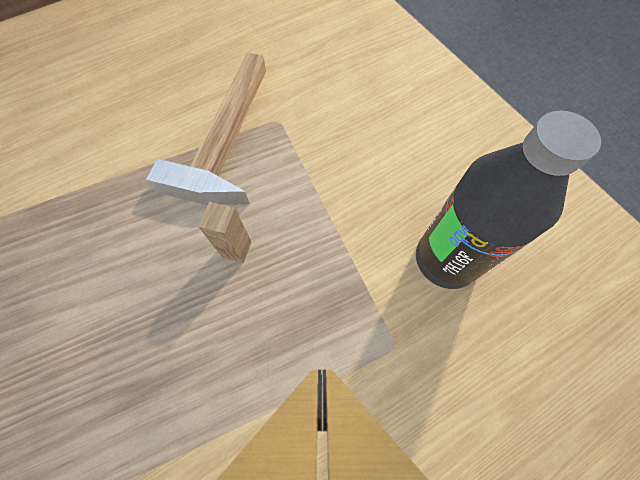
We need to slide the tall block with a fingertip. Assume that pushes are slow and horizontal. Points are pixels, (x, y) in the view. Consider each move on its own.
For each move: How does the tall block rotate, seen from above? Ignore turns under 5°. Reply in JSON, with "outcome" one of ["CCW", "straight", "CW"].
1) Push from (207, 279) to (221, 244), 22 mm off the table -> {"outcome": "CW"}
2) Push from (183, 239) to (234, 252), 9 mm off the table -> {"outcome": "CCW"}
